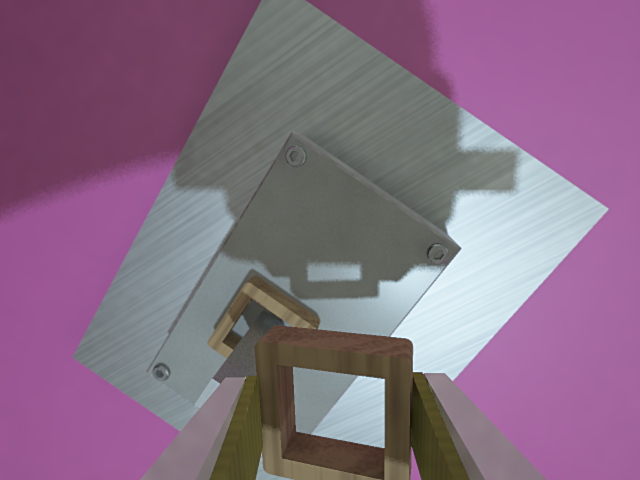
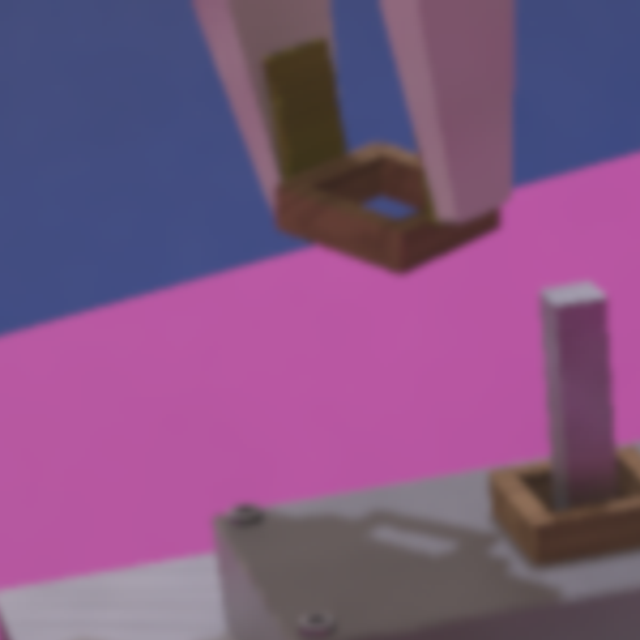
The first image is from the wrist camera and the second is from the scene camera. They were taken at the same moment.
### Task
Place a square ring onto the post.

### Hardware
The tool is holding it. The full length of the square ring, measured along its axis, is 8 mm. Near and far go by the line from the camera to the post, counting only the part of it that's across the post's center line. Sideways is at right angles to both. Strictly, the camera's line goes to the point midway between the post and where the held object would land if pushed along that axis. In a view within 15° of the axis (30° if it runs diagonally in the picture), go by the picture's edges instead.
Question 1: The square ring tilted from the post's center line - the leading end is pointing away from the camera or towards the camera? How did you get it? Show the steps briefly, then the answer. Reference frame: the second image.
If it were straight, the square ring would be seen about 73° from end-on
It's seen about 67° from end-on
Its tail end leans 73 - 67 = 6° towards the camera, so its leading end points away from the camera
Answer: away

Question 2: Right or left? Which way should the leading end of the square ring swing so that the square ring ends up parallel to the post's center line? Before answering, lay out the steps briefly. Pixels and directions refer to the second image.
Leading end at (389, 229)
10 mm back along its center line: (390, 173)
If it were straight, that would be at (383, 171)
The difference has a component of 6.4 px right
At about 5.89 px/mm, that's 6.4 / 5.89 = 1.1 mm
Its tail end leans asin(1.1 / 10) = 6° that way, so its leading end points left
Answer: right

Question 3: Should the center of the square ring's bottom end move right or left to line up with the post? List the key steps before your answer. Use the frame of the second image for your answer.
Leading end at (389, 229), post at (572, 293)
Gap along the axis ≈ 9.8 mm
Pushed straight on, it lands at (394, 285)
Its miss has a component of 176.7 px left
Scale that way ≈ 5.81 px/mm
Offset = 176.7 / 5.81 = 30.4 mm
Answer: right

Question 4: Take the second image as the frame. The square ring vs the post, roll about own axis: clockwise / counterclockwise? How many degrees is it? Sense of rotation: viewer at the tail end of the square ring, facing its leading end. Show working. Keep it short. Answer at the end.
Across its leading end, its midline runs from (326, 206) to (454, 252)
Matched to the post, that would run from (367, 197) to (411, 262)
So it's rolled about 36° counterclockwise
Answer: 36 deg counterclockwise

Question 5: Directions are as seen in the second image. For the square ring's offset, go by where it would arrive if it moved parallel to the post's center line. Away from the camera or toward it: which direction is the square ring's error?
Away from the camera.

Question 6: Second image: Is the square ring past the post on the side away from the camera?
Yes
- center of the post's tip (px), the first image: (218, 402)
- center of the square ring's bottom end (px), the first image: (340, 396)
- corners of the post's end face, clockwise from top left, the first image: (212, 378), (243, 400), (225, 426), (194, 404)
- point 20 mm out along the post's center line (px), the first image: (176, 468)
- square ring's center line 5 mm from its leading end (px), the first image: (333, 412)
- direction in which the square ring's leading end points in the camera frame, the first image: [0.29, -0.19, 0.94]
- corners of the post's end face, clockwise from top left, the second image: (538, 289), (589, 281), (607, 297), (555, 305)
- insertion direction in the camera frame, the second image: [0.05, 0.85, 0.53]
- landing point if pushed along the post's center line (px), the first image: (344, 369)
